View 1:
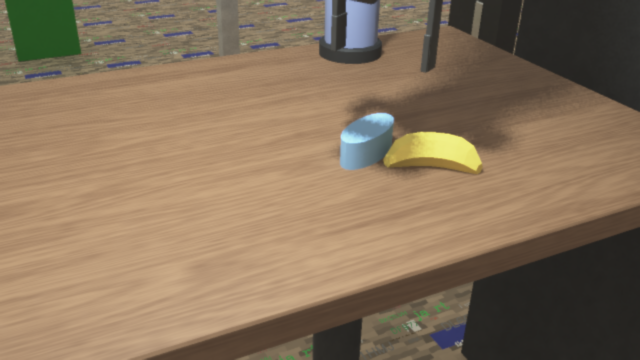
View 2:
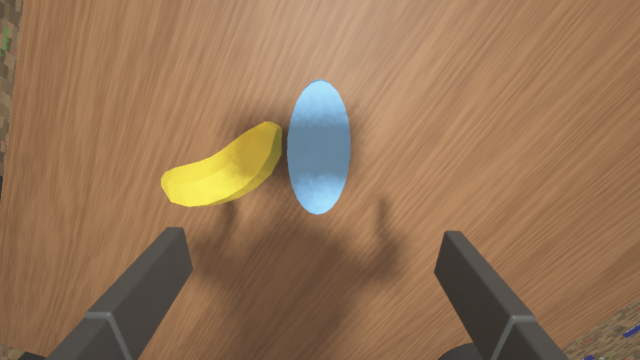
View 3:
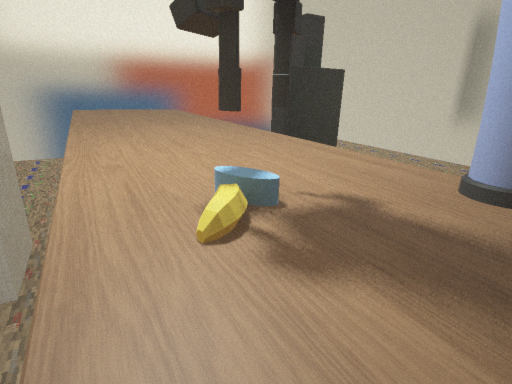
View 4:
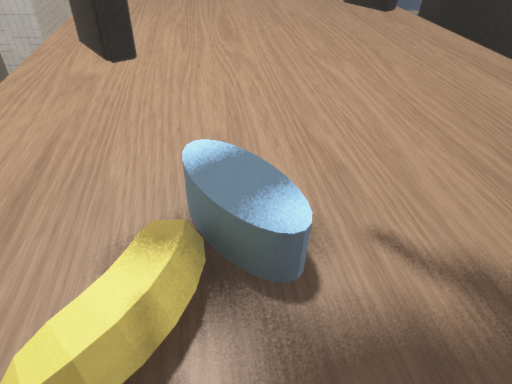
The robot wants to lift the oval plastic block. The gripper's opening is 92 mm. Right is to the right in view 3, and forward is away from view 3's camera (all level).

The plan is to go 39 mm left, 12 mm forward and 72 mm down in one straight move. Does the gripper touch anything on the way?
No
